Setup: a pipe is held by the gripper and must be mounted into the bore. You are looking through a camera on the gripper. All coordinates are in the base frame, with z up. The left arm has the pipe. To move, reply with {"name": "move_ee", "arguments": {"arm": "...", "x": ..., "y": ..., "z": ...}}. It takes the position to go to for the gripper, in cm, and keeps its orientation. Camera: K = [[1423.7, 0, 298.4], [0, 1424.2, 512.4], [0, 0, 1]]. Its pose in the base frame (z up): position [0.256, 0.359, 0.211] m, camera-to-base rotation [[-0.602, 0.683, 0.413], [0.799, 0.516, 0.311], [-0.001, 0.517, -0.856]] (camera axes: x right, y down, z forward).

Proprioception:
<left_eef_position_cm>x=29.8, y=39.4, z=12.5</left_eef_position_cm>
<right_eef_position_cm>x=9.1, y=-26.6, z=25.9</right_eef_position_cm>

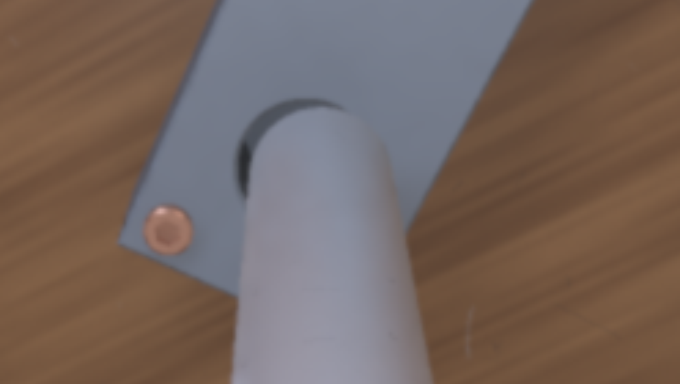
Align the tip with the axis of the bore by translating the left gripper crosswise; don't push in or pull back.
{"name": "move_ee", "arguments": {"arm": "left", "x": 30.2, "y": 39.5, "z": 12.5}}
